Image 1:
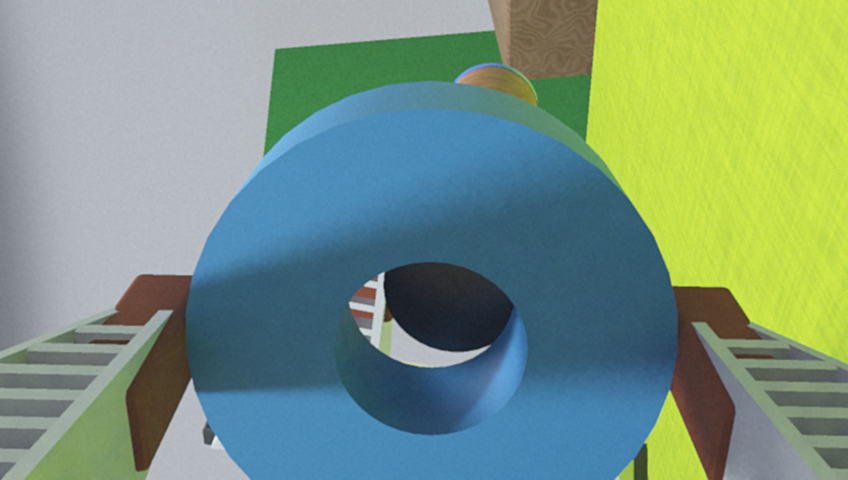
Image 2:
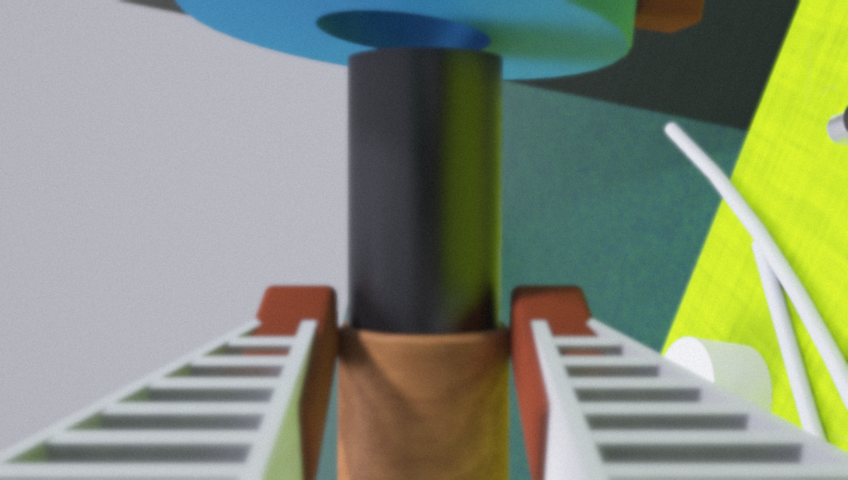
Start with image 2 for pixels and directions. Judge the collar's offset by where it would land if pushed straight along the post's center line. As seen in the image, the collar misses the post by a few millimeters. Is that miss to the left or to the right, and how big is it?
To the left, 2.6 mm
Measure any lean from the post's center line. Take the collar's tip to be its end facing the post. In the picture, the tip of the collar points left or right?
left
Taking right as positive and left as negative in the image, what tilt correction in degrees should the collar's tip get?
6°
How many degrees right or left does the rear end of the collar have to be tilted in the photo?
6° left.
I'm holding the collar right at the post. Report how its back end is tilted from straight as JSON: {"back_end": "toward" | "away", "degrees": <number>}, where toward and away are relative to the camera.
{"back_end": "away", "degrees": 3}
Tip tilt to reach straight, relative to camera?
3° away from the camera.
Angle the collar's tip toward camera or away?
away
